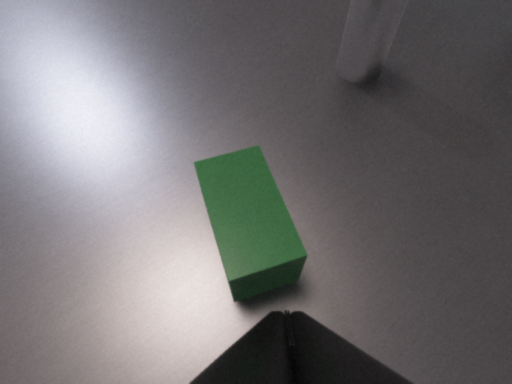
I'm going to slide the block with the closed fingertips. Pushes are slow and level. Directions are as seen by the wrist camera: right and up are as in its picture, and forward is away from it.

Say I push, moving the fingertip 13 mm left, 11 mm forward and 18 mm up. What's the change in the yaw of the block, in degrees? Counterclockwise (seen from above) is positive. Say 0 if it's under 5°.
-11

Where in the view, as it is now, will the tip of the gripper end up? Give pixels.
(249, 271)

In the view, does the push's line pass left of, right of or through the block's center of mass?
Left of it
